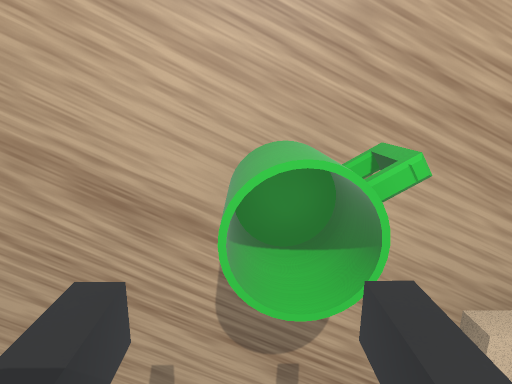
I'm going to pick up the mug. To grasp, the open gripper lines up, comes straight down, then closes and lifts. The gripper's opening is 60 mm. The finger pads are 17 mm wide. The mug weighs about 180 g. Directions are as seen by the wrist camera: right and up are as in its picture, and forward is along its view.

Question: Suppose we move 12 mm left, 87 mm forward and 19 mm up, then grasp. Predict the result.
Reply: It's held firmly, and lifts cleanly.

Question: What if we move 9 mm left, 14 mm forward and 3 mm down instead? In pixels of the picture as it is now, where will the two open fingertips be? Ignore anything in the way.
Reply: (117, 304) and (318, 303)

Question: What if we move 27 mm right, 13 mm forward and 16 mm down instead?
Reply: (238, 350) and (440, 348)

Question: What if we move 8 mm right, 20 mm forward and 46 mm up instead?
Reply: (177, 143) and (365, 144)

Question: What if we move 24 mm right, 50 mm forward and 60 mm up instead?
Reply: (235, 119) and (382, 121)
